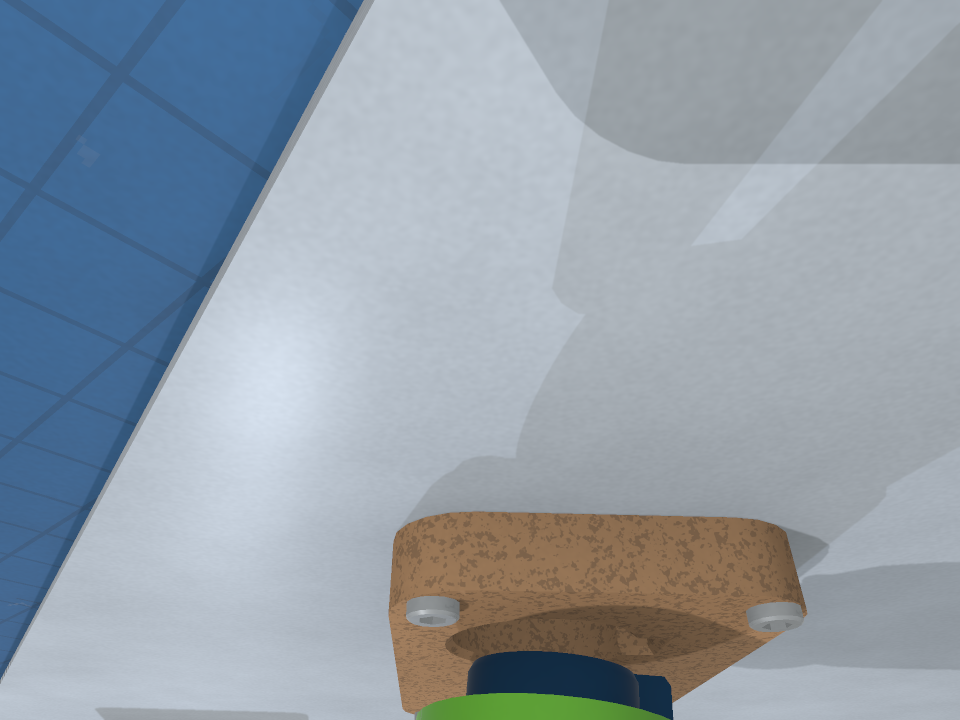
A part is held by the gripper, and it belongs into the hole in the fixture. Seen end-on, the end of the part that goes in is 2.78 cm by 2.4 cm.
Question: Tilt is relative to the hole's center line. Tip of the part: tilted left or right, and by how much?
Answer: Right by 5.1°

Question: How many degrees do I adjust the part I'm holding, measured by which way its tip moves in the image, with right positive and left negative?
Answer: -5.1°

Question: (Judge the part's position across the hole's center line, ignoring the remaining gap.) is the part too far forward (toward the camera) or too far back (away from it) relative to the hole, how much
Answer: too far back, 2.7 mm

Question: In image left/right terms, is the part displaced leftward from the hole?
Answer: No

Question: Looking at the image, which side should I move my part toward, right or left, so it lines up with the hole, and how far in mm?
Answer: Left, 1.4 mm

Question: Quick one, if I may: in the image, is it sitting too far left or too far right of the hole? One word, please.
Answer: right
